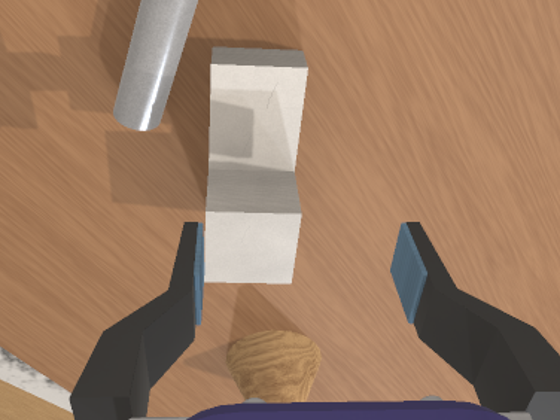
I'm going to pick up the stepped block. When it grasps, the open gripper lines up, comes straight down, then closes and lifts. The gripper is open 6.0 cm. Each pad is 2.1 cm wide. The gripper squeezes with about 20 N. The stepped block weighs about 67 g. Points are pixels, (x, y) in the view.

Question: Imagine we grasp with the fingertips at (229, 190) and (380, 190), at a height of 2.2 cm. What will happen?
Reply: A finger hits the stepped block on the way in.
